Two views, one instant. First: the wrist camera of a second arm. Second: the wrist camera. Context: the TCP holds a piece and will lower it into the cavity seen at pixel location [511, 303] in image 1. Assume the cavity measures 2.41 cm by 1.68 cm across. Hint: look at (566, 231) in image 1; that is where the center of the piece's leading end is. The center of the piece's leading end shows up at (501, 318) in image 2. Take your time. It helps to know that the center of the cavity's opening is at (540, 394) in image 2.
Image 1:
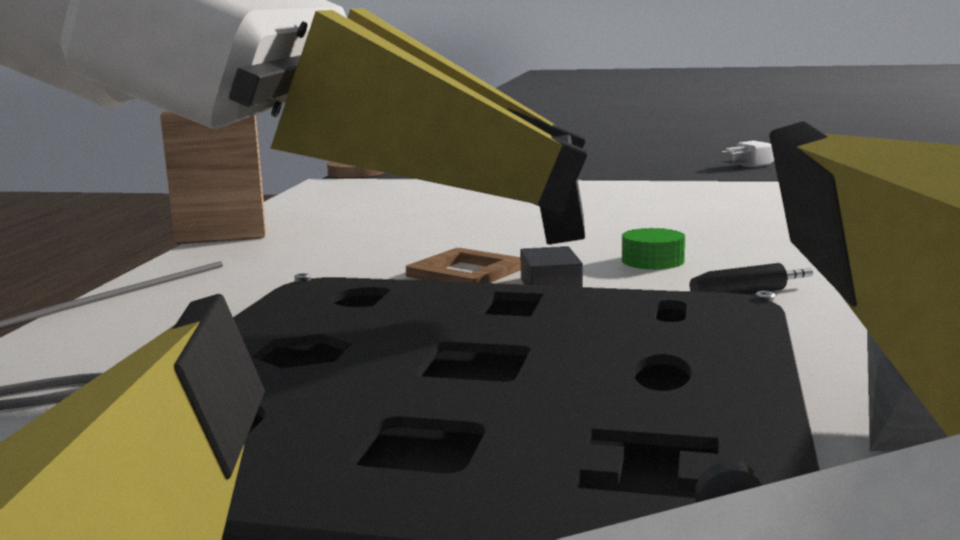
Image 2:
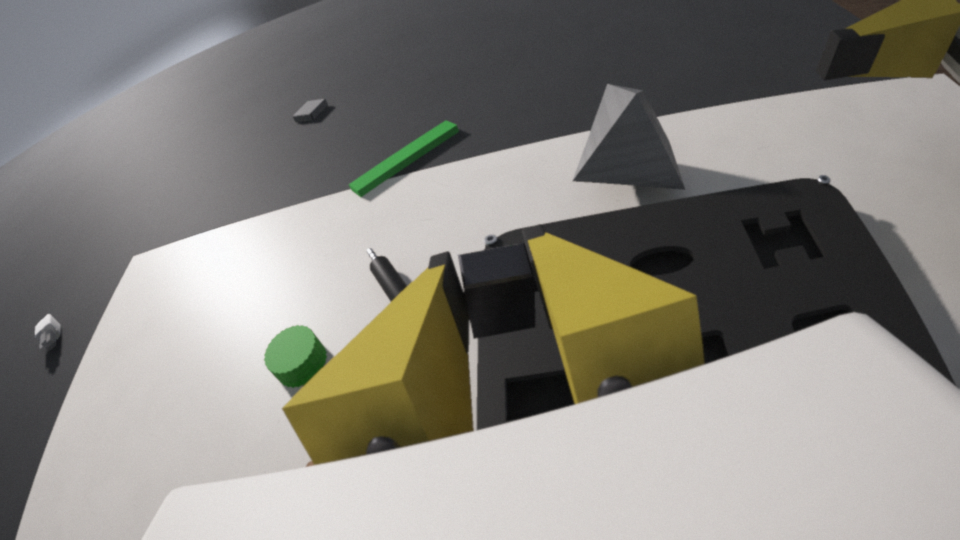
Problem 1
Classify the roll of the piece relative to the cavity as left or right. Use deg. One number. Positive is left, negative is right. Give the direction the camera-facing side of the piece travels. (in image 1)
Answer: -8

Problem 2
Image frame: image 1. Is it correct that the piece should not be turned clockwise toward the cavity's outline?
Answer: No

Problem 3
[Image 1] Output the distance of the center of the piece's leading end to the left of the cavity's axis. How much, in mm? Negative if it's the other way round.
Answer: -18

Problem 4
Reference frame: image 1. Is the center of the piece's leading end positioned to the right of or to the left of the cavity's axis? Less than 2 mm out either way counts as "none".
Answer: Right

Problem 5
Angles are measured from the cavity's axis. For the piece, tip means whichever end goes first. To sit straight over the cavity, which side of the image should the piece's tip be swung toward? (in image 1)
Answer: Left

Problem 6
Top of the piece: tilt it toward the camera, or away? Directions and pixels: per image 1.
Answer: Away

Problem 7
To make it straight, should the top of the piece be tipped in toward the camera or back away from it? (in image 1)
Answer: It should be tipped 8 degrees back away from the camera.

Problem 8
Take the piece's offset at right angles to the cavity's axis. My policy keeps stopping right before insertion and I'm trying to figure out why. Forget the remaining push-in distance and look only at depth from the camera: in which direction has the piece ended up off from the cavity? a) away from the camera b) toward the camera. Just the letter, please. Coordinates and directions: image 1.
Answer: a

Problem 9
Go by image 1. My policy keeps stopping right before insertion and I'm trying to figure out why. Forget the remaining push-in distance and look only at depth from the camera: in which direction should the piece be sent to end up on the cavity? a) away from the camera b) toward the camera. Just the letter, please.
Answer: b
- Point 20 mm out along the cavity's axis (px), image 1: (510, 243)
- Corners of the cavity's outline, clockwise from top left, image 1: (494, 291), (544, 293), (531, 316), (477, 314)
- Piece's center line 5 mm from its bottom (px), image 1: (563, 217)
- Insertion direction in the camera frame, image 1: [0.03, 0.96, 0.27]
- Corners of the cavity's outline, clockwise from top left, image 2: (504, 378), (574, 367), (579, 411), (505, 421)
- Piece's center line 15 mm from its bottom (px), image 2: (498, 291)
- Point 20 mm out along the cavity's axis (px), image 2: (529, 360)
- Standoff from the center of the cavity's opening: 22 mm
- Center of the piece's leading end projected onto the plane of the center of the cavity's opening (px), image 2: (515, 357)
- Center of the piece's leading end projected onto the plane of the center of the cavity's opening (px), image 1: (566, 298)
